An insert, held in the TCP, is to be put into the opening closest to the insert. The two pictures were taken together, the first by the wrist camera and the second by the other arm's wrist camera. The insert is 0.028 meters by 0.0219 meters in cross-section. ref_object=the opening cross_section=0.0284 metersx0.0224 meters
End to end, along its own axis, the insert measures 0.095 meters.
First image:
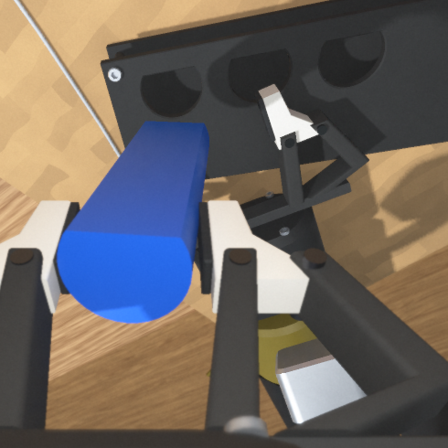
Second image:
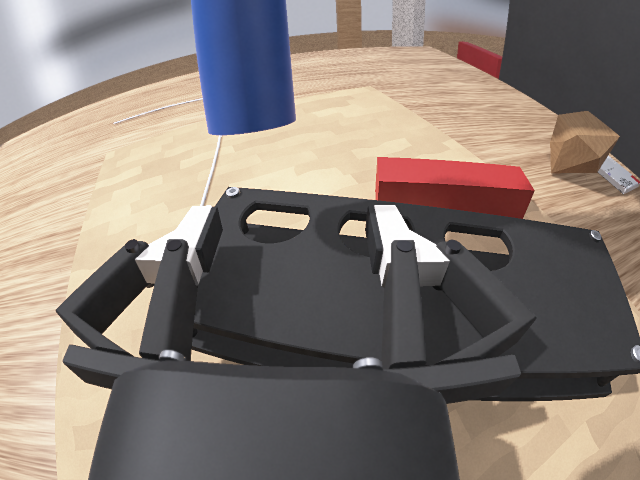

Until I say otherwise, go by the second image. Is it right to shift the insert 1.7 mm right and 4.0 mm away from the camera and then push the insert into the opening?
No. Swing the insert's rear end 3° left and 14° towards the camera, pivoting on its leading end. Roll it 11° counterclockwise, as seen from its rear end. Then make that move, and push it straight in.
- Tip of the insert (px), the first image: [174, 142]
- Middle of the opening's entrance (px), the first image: [171, 89]
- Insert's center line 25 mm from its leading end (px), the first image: [166, 161]
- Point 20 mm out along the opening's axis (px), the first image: [171, 107]
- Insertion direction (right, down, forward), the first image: [0.00, -0.65, 0.76]
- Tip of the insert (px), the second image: [251, 124]
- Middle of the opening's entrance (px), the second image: [274, 216]
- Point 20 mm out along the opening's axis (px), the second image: [266, 175]
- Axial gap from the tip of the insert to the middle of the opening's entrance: 42.8 mm
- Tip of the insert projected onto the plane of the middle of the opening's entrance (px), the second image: [271, 224]
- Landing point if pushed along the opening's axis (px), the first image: [174, 98]
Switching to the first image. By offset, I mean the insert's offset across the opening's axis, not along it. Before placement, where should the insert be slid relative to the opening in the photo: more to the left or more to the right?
It should be slid more to the left.
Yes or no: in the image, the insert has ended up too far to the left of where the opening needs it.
No
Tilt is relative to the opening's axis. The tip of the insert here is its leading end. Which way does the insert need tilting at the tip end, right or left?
Left
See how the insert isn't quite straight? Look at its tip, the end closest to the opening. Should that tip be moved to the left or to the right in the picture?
Left
